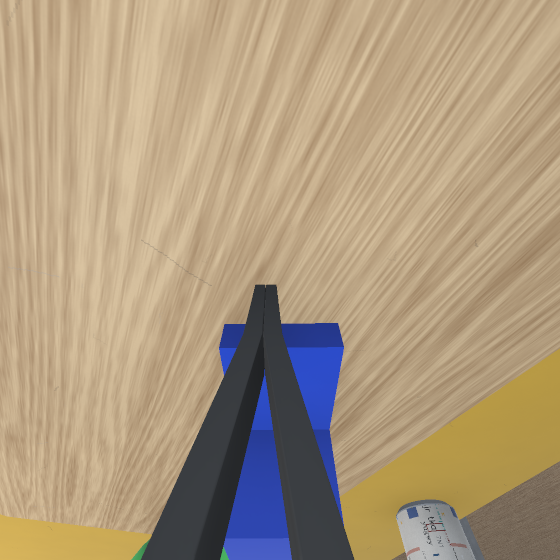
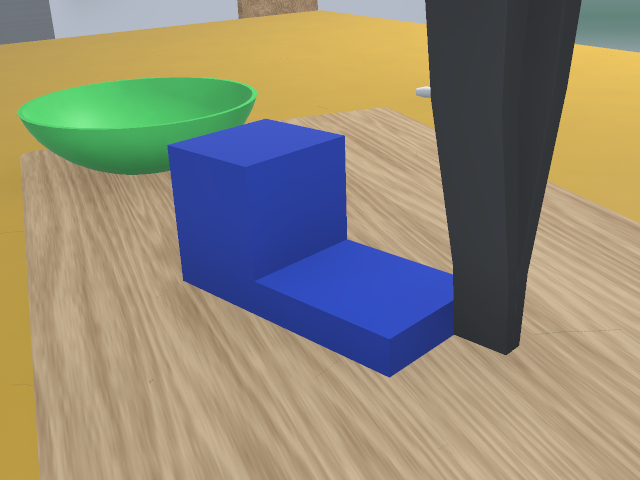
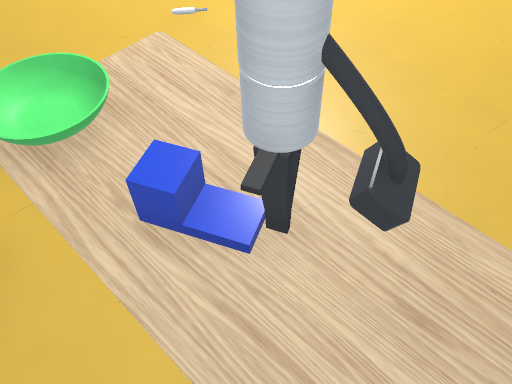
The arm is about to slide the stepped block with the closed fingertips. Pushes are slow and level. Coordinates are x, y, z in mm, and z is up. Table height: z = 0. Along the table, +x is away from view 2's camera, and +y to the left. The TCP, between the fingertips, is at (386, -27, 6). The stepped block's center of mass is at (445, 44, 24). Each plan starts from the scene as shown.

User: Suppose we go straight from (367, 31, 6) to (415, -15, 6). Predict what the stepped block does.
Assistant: It slides, and turns counterclockwise by about 35° (seen from above).

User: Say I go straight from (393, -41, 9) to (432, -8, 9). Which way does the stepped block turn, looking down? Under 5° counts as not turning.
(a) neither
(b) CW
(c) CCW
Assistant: c

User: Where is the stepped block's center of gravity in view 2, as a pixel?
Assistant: (286, 231)

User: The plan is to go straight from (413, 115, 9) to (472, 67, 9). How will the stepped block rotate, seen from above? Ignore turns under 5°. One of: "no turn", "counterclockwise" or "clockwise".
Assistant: clockwise

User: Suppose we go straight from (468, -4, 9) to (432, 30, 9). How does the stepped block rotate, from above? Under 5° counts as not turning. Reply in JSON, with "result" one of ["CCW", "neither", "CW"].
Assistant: {"result": "CW"}

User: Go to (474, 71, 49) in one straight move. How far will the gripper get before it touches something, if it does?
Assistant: About 6 mm

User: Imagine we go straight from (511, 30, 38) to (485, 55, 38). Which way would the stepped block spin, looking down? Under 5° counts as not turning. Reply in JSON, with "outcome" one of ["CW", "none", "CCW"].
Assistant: {"outcome": "CCW"}

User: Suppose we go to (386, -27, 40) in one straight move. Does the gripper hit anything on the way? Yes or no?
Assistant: No

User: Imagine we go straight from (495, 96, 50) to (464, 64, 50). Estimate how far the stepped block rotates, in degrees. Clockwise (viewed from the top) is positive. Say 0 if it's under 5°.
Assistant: 0

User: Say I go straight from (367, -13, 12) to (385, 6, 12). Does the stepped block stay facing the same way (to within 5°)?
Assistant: Yes

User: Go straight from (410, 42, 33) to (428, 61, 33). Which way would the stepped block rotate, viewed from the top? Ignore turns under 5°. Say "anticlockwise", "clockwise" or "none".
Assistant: clockwise

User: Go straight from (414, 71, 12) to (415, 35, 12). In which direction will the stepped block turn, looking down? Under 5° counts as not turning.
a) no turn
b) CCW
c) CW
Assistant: b

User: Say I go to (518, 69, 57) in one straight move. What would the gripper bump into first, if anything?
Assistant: The stepped block

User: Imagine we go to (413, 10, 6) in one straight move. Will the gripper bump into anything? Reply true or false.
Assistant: true
